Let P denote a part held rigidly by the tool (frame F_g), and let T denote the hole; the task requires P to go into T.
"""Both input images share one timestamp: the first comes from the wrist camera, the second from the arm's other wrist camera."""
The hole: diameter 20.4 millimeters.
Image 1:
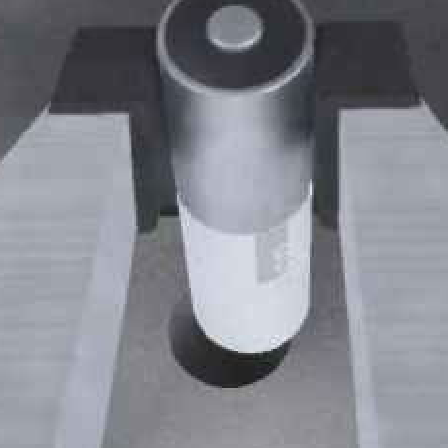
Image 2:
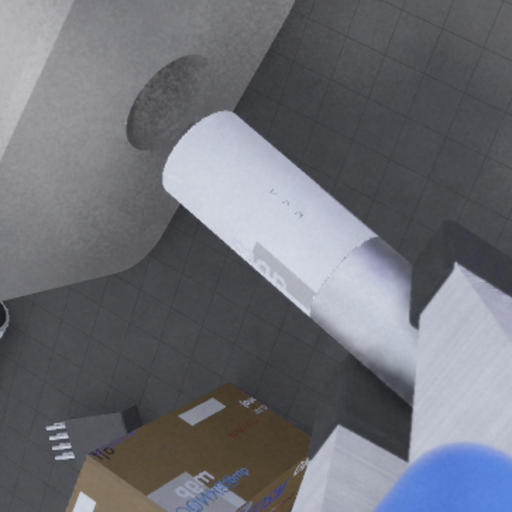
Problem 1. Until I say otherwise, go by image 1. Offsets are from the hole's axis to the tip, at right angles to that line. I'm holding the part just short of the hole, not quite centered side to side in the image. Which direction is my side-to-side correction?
Leftward.
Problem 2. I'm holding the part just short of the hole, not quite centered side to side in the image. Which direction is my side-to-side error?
Rightward.
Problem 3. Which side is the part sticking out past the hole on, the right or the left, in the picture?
right
